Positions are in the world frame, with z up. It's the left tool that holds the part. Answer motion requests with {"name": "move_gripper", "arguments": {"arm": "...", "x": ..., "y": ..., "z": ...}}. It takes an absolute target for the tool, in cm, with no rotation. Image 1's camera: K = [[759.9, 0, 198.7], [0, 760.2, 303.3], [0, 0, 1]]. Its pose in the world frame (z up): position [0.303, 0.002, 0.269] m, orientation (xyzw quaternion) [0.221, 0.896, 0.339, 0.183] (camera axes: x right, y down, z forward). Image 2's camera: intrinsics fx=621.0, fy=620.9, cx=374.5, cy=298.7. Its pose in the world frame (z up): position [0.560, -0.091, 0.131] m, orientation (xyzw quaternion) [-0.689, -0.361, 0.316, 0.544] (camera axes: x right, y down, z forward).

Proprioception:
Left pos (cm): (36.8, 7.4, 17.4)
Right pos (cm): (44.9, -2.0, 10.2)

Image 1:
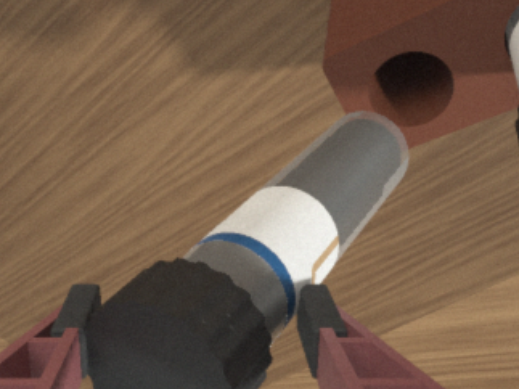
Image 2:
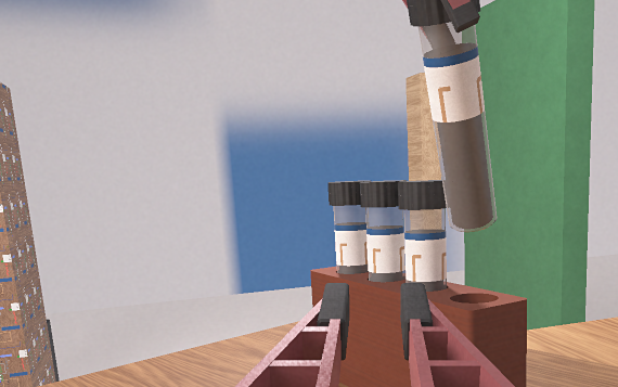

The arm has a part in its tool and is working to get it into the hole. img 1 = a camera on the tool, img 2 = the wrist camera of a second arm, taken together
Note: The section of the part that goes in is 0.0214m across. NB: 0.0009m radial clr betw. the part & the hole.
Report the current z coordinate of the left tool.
17.4 cm
